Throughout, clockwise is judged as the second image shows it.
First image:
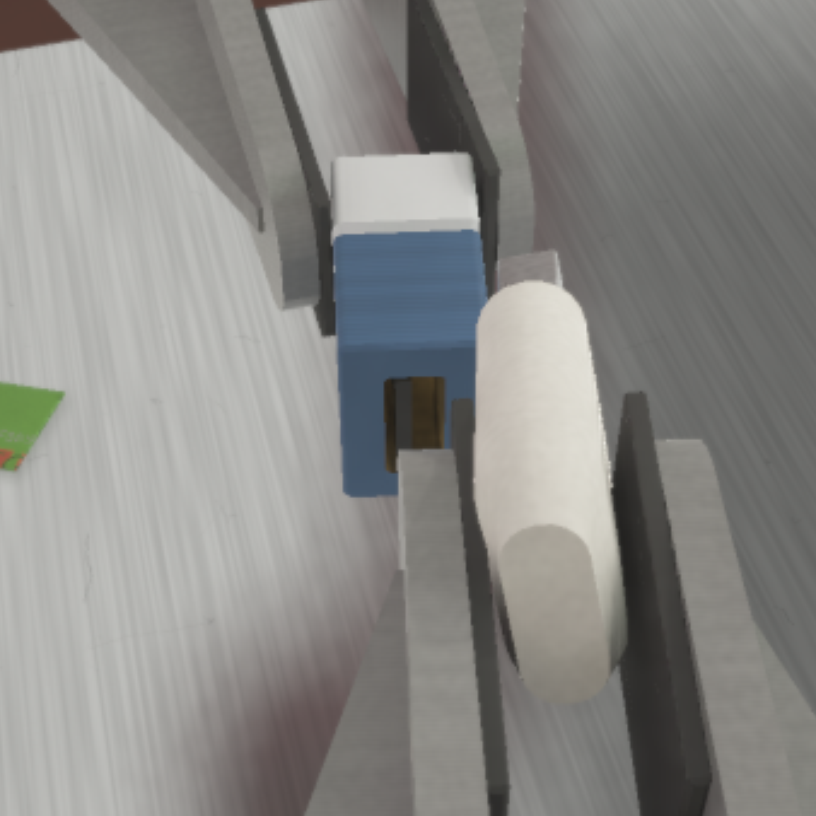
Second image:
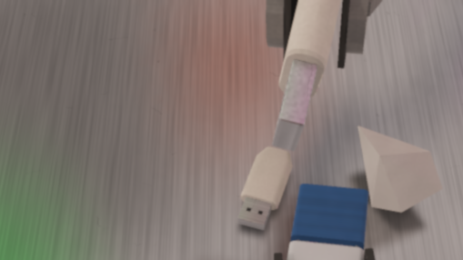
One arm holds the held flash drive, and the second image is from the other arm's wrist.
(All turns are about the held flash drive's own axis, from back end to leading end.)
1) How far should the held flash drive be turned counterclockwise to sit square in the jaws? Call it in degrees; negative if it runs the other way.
+10
